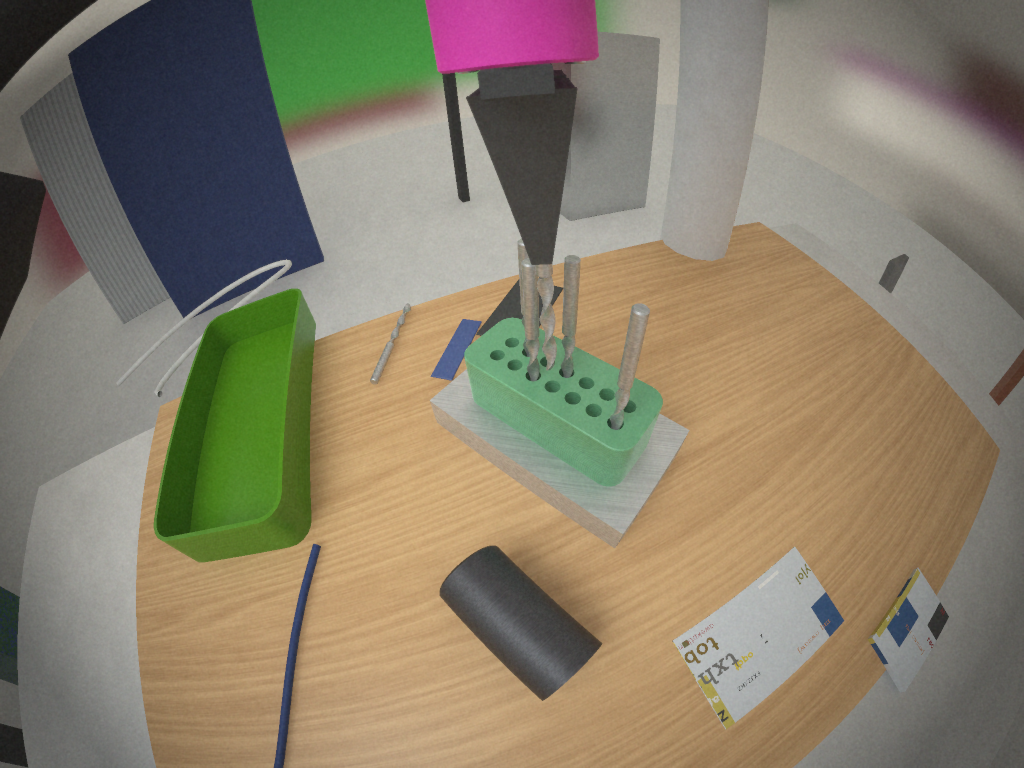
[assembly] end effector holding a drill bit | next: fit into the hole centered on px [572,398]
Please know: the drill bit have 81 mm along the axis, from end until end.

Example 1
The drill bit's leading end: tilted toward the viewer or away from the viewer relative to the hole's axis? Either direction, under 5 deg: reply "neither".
neither
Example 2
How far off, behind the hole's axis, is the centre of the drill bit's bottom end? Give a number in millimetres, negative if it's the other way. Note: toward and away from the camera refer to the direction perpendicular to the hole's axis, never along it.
3.2
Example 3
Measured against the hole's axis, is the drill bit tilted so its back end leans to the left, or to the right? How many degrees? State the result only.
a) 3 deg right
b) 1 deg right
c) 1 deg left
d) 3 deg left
d
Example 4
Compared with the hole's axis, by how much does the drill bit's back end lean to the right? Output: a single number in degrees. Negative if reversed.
-3
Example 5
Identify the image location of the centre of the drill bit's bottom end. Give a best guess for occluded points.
[550, 365]
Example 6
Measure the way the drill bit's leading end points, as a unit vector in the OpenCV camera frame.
[0.11, 0.67, 0.74]
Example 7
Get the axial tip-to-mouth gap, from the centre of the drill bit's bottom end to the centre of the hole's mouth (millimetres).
16.3 mm
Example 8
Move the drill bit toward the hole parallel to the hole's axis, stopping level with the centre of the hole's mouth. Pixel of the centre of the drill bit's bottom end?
[549, 391]
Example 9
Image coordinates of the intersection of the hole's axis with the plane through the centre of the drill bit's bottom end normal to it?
[575, 372]
